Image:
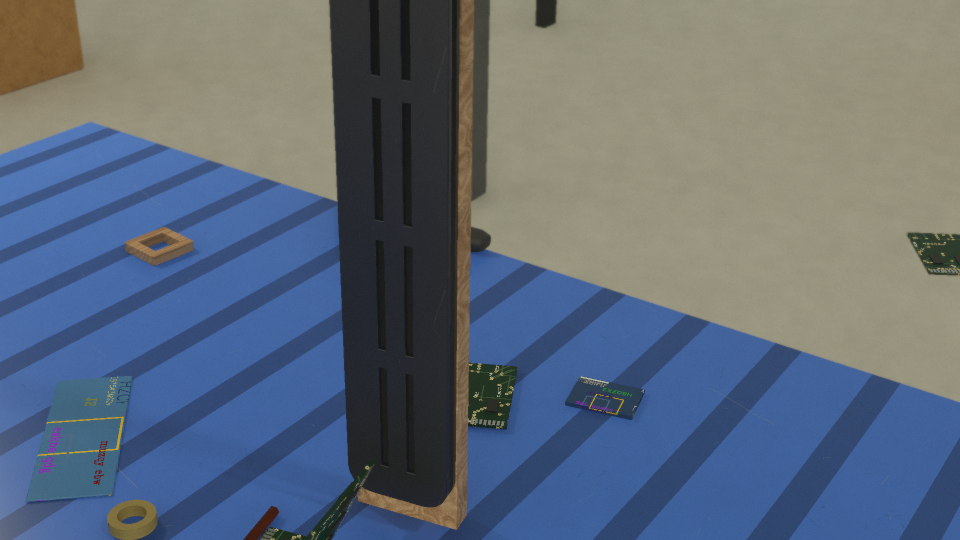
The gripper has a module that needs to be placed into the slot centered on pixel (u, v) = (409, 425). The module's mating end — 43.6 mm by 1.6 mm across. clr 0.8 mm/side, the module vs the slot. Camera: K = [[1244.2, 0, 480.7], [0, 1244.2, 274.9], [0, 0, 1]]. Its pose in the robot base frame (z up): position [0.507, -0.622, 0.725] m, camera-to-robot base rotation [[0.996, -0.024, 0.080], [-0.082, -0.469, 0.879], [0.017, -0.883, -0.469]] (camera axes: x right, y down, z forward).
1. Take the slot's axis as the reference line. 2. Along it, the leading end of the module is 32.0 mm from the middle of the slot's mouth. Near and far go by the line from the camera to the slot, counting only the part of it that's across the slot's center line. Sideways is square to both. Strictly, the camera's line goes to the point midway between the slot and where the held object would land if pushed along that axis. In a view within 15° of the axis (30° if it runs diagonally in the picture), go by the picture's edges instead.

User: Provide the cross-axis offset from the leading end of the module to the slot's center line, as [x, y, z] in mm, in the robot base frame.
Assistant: [6.7, -3.5, 14.2]
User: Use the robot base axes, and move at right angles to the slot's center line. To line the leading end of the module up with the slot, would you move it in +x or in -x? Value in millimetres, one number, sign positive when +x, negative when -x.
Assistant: 6.7
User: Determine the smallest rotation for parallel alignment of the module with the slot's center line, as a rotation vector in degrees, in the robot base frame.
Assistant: [0, 0, 0]
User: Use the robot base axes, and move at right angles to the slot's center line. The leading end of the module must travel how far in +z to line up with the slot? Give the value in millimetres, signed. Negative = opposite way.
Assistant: 14.2
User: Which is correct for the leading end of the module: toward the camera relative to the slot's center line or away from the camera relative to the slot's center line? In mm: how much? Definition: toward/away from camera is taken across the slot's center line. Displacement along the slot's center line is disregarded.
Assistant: away, 16.0 mm
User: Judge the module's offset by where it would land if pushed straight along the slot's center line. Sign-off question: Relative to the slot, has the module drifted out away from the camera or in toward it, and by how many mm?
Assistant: Out away from the camera, 16.0 mm
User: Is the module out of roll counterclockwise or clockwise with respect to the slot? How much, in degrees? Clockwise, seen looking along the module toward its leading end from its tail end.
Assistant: clockwise, 25°
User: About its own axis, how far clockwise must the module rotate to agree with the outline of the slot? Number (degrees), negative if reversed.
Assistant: -25
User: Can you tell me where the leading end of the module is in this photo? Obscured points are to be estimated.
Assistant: (353, 497)
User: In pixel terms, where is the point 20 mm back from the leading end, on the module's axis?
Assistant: (326, 530)
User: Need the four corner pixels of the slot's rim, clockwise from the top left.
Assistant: (405, 373), (413, 375), (414, 474), (406, 472)
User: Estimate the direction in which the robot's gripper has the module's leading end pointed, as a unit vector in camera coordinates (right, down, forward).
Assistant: [0.39, -0.43, 0.82]
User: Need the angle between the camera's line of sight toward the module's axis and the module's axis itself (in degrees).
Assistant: 47°
